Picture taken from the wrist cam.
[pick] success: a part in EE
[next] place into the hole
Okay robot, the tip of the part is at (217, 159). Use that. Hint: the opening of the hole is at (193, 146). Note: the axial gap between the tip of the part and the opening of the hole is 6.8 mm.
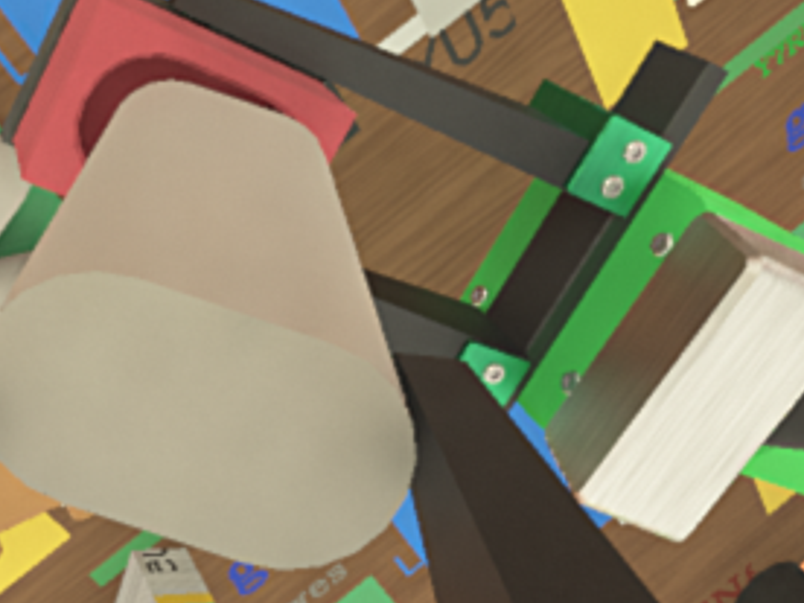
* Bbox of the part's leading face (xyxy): [108, 81, 326, 235]
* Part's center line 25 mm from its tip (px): (213, 202)
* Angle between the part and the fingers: 0.0 deg
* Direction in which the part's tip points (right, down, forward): [0.06, -0.25, 0.97]
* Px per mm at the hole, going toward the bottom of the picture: 5.6
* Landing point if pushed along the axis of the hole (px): (207, 144)
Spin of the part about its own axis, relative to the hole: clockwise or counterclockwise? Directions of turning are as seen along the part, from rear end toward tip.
Counterclockwise
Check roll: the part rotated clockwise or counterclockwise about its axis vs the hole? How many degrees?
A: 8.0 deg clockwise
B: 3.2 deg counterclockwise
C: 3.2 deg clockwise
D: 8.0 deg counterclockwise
D
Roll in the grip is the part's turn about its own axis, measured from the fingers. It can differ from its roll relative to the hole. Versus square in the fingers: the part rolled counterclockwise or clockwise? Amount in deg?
14.2 deg clockwise
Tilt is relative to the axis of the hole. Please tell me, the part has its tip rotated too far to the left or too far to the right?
Too far to the right.
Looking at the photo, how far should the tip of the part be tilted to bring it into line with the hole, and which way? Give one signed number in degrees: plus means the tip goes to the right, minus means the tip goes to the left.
-15.4°
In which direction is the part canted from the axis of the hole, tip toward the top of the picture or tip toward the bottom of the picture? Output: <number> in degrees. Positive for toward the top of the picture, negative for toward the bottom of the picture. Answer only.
-7.5
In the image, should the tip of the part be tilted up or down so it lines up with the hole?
up
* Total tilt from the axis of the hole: 17.2 deg
